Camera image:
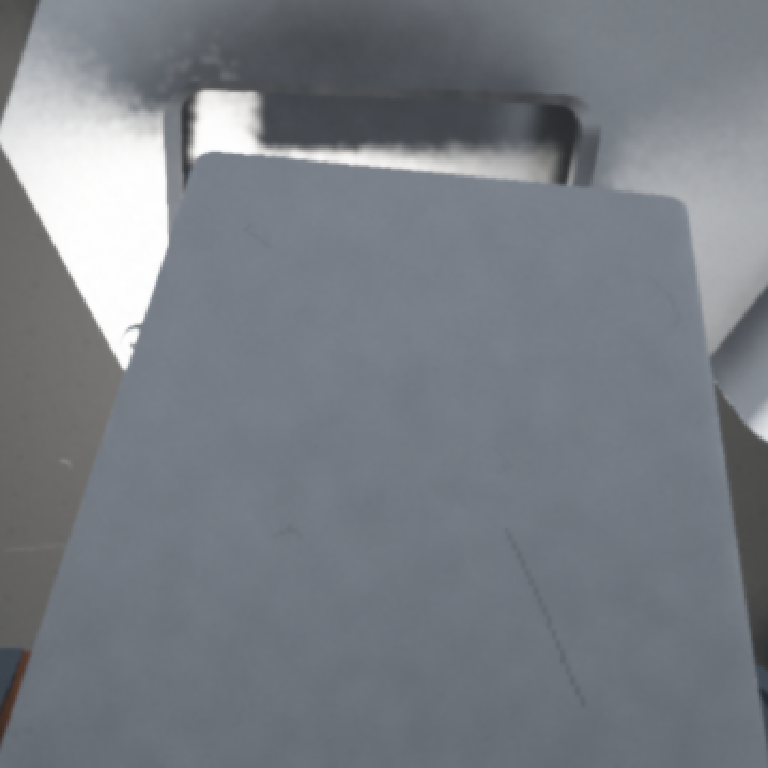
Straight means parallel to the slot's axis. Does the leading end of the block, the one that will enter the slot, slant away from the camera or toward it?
toward
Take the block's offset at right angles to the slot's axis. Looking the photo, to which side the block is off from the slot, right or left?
Right
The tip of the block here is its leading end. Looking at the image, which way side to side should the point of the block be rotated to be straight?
Left
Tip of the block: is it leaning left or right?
Right.
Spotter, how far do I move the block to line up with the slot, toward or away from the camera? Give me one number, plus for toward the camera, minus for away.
-1.7 mm
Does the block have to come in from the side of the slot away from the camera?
No
